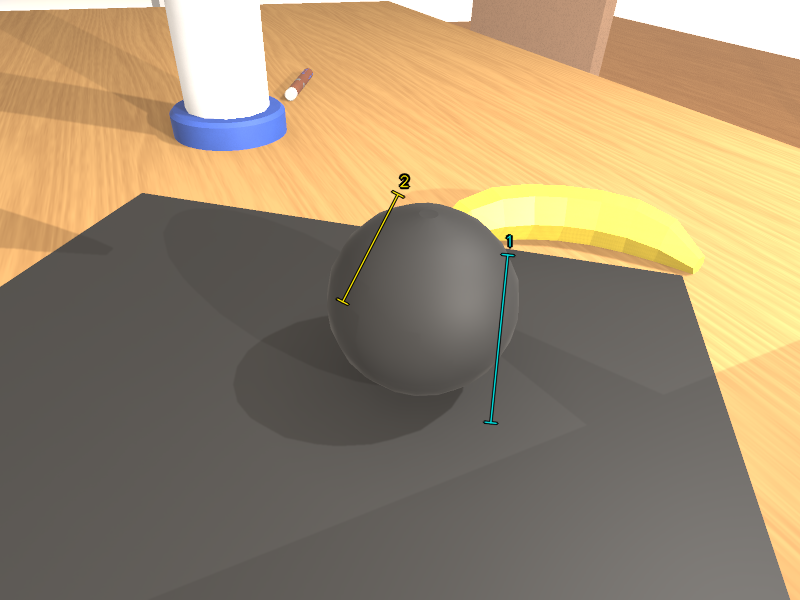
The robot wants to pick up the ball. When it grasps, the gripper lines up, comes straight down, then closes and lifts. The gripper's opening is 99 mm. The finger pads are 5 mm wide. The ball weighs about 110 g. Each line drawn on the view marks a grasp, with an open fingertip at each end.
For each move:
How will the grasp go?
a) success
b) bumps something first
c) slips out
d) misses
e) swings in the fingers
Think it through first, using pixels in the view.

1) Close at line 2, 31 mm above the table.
Open fingertips: (342, 301) and (398, 194)
Way in: a finger hits the ball at (345, 246).
Answer: b
